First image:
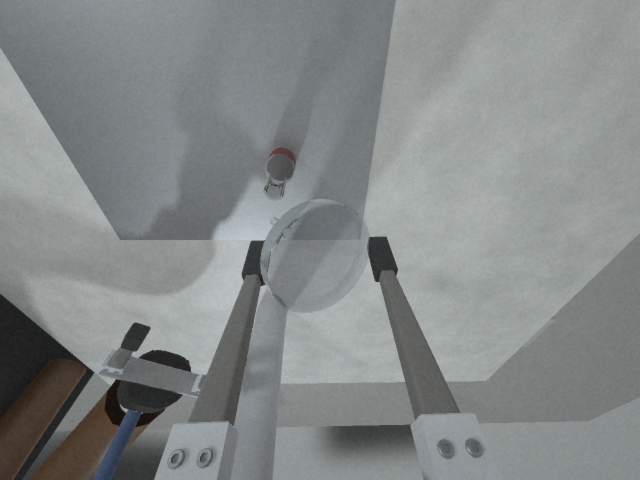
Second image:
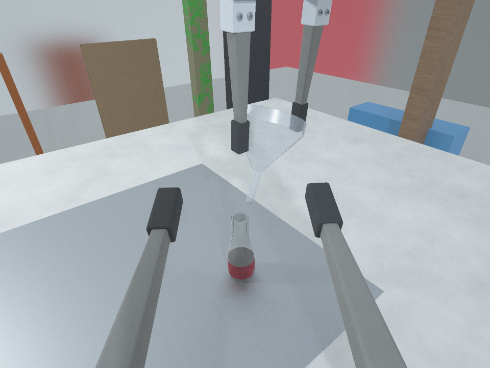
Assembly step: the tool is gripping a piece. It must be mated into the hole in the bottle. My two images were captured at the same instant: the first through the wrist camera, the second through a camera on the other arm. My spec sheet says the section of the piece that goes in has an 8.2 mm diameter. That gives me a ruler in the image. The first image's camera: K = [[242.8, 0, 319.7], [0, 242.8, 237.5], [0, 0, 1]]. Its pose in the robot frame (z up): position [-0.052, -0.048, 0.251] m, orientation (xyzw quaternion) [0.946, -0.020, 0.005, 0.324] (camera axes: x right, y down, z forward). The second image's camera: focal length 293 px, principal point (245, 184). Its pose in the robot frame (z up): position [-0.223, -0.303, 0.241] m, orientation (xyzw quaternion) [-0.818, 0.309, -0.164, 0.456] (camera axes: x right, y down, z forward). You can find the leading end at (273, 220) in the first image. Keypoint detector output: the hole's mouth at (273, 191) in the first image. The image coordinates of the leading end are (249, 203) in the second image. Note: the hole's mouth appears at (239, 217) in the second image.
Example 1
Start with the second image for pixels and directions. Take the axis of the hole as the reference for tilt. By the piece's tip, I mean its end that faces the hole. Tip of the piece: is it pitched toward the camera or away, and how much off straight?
Toward, 29°

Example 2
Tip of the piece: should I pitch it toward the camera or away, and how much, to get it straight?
Away, 29°

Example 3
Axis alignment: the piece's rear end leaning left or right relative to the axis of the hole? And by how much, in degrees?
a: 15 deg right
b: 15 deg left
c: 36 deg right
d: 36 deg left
a

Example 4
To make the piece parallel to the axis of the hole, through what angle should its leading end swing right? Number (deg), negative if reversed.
15

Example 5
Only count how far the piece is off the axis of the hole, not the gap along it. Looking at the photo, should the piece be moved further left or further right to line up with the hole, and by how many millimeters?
Further left, 9 mm

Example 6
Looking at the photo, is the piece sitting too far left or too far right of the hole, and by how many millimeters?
Too far right, 9 mm

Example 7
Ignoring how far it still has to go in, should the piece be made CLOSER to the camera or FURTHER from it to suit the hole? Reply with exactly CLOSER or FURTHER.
FURTHER
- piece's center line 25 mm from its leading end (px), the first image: (286, 231)
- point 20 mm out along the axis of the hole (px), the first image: (270, 204)
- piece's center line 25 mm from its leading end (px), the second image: (256, 174)
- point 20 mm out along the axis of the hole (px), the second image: (239, 199)
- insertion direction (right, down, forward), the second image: [0.01, 0.85, 0.53]
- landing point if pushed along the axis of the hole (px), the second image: (249, 223)
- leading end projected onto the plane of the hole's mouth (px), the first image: (276, 205)

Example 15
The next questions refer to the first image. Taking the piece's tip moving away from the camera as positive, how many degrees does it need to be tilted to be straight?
-23°

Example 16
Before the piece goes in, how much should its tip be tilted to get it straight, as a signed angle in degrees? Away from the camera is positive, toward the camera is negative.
-23°
